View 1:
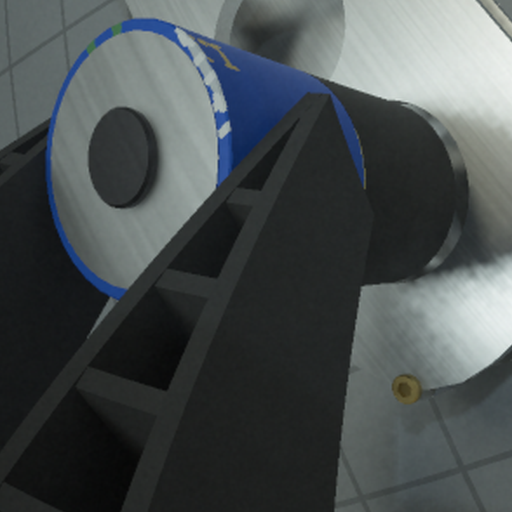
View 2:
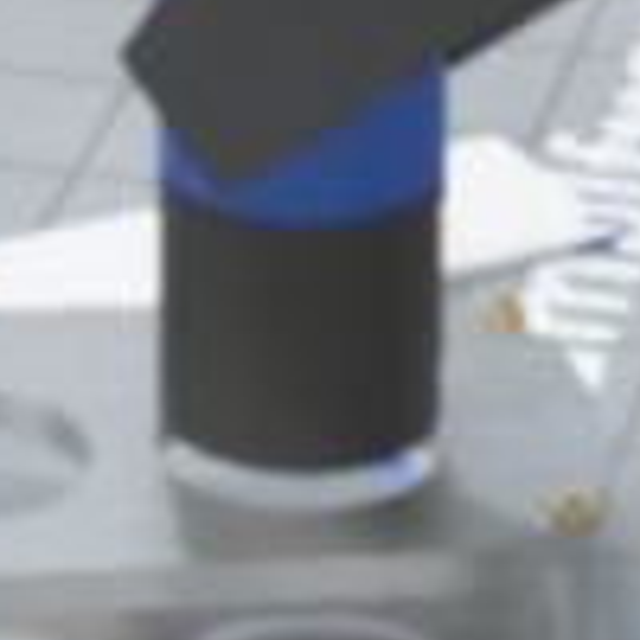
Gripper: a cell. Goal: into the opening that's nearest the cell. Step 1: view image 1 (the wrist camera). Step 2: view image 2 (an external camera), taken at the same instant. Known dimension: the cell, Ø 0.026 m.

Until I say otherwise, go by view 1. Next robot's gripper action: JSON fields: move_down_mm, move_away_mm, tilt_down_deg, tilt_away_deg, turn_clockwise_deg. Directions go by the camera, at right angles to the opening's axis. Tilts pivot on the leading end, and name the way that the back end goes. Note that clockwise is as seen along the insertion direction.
{"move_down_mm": -0.2, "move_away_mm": -0.2, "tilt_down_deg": 0, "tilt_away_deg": 0, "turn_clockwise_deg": 0}
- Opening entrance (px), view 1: (386, 191)
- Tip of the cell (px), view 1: (375, 191)
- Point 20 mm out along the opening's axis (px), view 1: (312, 182)
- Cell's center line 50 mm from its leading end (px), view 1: (126, 158)
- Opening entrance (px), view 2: (299, 439)
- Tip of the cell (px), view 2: (299, 411)
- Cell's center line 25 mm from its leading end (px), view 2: (301, 165)
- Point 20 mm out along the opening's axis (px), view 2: (300, 244)
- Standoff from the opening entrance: 3.0 mm
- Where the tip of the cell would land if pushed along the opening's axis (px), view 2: (299, 440)
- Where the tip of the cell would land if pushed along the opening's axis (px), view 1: (385, 192)
